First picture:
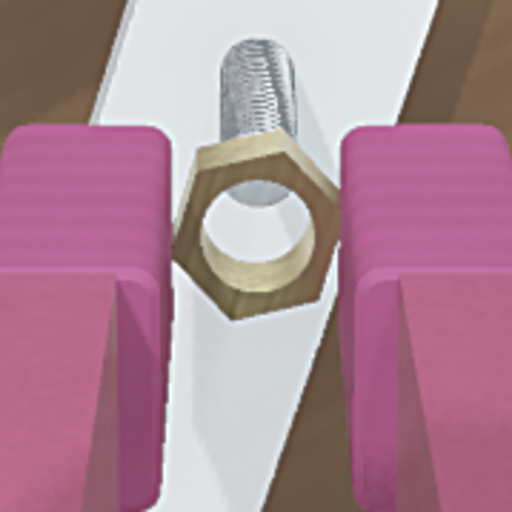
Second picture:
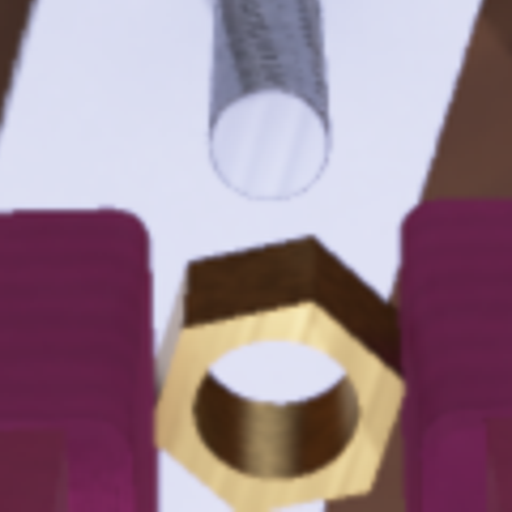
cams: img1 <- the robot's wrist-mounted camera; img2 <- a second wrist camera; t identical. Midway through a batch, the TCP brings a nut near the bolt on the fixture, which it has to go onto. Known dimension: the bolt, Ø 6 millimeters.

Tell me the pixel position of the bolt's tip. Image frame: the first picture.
(258, 171)
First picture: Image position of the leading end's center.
(255, 208)
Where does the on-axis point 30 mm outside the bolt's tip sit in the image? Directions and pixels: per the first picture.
(262, 423)
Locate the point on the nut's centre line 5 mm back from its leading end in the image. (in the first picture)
(257, 236)
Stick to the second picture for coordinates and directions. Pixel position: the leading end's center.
(277, 335)
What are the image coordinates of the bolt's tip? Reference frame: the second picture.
(269, 145)
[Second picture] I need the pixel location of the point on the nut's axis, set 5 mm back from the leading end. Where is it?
(276, 410)
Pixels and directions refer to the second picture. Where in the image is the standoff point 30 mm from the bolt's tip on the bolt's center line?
(271, 487)
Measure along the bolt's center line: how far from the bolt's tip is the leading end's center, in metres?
0.012 m
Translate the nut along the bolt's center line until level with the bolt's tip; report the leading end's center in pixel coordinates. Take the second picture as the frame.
(276, 212)
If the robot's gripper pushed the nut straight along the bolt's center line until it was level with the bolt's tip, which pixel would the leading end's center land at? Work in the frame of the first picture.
(254, 126)
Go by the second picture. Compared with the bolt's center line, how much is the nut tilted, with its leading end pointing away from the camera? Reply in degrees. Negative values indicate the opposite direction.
-9
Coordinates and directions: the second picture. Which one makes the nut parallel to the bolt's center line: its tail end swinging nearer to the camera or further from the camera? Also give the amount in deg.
9 deg nearer
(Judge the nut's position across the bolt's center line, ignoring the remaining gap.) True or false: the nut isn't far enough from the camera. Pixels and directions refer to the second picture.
False
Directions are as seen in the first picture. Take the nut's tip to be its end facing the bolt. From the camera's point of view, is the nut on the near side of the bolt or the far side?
The near side.
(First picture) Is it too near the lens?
Yes
